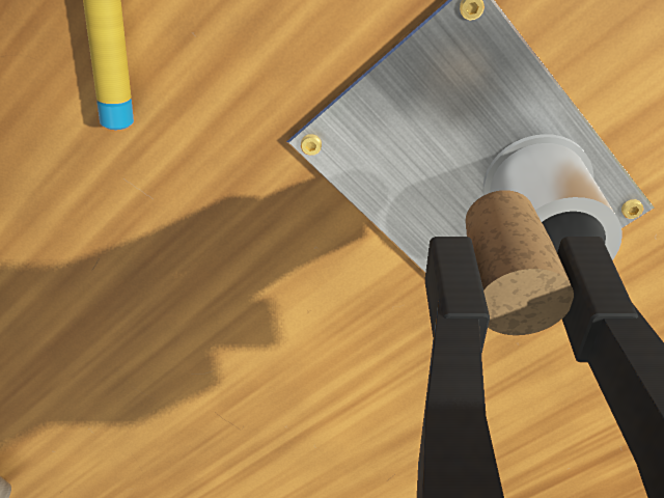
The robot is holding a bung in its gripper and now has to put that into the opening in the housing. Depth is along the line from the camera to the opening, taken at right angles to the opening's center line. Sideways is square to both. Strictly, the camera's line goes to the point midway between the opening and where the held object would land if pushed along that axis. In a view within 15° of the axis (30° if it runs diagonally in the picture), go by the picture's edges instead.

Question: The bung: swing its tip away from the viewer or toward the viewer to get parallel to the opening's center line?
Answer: away
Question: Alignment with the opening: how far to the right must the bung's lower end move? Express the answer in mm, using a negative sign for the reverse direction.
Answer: +13.4
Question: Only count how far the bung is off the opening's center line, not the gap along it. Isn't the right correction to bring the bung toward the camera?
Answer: No
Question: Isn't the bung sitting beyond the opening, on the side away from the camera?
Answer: No
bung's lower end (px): [499, 217]
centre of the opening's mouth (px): [565, 244]
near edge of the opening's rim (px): [554, 214]
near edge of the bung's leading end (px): [488, 193]
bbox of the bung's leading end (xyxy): [465, 190, 533, 242]
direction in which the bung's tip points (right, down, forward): [0.00, -0.66, 0.75]
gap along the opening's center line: 3.5 mm
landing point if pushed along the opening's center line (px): [497, 210]
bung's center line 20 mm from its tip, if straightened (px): [514, 261]
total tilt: 7°
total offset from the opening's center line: 23.2 mm
